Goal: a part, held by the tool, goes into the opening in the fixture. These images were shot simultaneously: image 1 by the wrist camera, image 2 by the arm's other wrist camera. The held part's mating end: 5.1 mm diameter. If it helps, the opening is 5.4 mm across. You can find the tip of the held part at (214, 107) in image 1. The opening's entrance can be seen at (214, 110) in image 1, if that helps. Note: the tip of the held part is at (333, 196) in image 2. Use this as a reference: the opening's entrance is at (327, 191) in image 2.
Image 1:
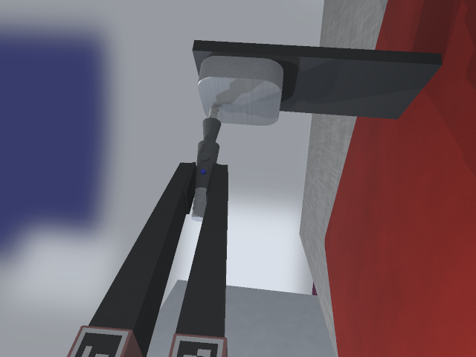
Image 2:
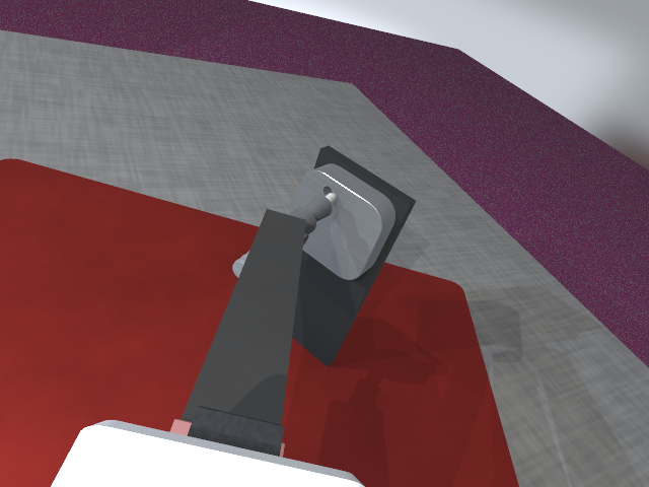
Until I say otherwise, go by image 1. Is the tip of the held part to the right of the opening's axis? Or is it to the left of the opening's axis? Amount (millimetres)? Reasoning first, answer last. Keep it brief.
Leading end at (214, 107), opening at (214, 110)
Gap along the axis ≈ 0.4 mm
Pushed straight in, it lands at (214, 106)
Its miss has a component of 1.2 px to the left
Scale that way ≈ 1.55 px/mm
Offset = 1.2 / 1.55 = 0.8 mm
=> Left, 0.8 mm
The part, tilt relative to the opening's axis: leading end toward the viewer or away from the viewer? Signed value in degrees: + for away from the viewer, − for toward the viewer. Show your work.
Leading end at (214, 107)
50 mm back along its center line: (204, 176)
If it were straight, that would be at (203, 180)
The difference has a component of 3.6 px toward the viewer
At about 0.54 px/mm, that's 3.6 / 0.54 = 6.7 mm
Its tail end leans asin(6.7 / 50) = 8° that way, so its leading end points away from the viewer
=> 8
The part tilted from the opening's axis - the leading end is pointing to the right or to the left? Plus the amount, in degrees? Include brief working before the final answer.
Leading end at (214, 107)
50 mm back along its center line: (204, 176)
If it were straight, that would be at (203, 180)
The difference has a component of 1.0 px to the right
At about 1.73 px/mm, that's 1.0 / 1.73 = 0.6 mm
Its tail end leans asin(0.6 / 50) = 1° that way, so its leading end points to the left
=> Left, 1°
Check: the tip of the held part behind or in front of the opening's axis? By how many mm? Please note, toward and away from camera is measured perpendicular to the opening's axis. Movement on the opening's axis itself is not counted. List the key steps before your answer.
Image 1: leading end at (214, 107), opening at (214, 110)
Image 2: leading end at (333, 196), opening at (327, 191)
Let g be the gap along the axis, d the offset away from image 1's camera, and s the offset to the right in image 1
s ≈ -0.8 mm
In image 1 it looks -1.9 mm out along the axis: 0.86 g + 0.5 d = -1.9
In image 2 it looks 3.5 mm across the axis (down is positive): -0.9 d + 0.44 s = 3.5
Solving: g = 0.3 mm, d = -4.3 mm
=> In front, 4.3 mm
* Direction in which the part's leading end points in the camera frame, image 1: [0.08, -0.89, 0.45]
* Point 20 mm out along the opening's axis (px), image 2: (303, 202)
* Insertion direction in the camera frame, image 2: [0.57, -0.36, 0.74]
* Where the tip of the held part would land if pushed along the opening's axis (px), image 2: (334, 196)
